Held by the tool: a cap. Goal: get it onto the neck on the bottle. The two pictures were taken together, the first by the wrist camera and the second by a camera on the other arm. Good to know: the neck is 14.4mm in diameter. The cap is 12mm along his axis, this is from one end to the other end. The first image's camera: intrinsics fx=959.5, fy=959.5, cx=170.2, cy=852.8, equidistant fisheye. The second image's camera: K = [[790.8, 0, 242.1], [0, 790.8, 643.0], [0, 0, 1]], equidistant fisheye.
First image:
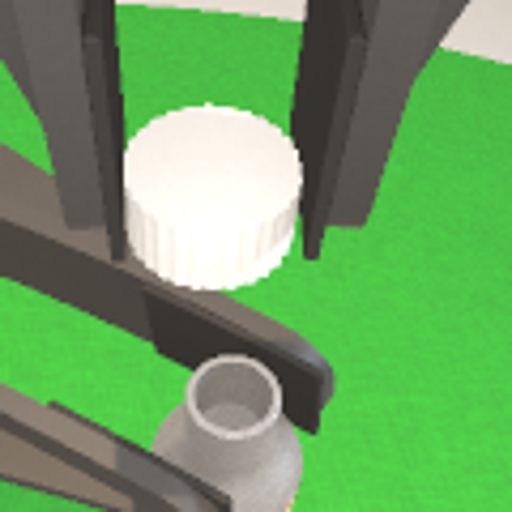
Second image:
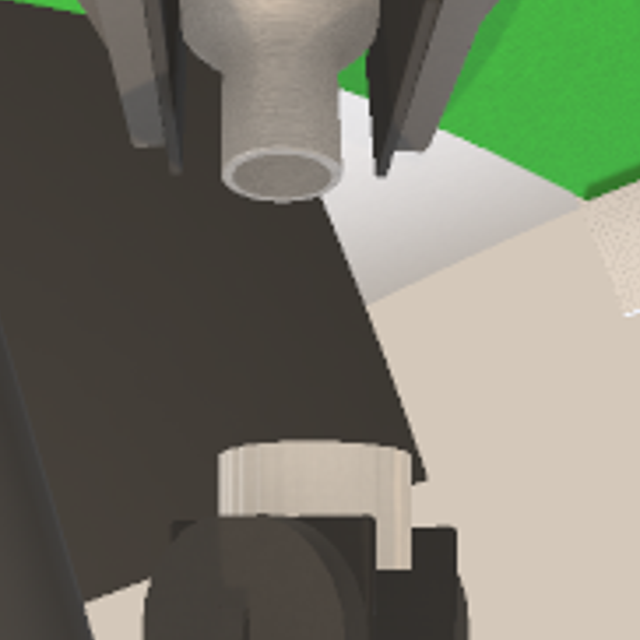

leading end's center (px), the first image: (210, 225)
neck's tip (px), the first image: (233, 395)
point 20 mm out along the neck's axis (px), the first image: (240, 330)
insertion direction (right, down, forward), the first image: [0.02, -0.02, 1.00]
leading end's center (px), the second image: (315, 455)
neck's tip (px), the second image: (281, 177)
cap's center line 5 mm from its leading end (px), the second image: (315, 503)
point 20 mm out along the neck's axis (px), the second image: (283, 330)
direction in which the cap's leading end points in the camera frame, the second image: [0.00, -0.99, -0.10]
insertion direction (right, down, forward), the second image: [0.00, -0.99, -0.10]
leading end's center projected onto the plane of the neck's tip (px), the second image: (310, 150)
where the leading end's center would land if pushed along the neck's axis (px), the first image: (205, 359)
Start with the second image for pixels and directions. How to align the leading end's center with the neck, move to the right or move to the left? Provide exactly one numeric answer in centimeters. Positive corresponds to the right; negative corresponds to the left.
-0.3
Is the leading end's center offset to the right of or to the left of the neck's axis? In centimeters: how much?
right, 0.3 cm
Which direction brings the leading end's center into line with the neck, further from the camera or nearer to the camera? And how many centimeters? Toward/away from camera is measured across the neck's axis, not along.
further, 0.7 cm
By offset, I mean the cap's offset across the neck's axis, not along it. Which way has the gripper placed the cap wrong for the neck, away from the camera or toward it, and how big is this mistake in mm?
Toward the camera, 7 mm.
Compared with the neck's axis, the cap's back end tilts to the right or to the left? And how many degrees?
0.0°
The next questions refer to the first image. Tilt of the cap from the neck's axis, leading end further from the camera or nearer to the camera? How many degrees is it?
0.0°
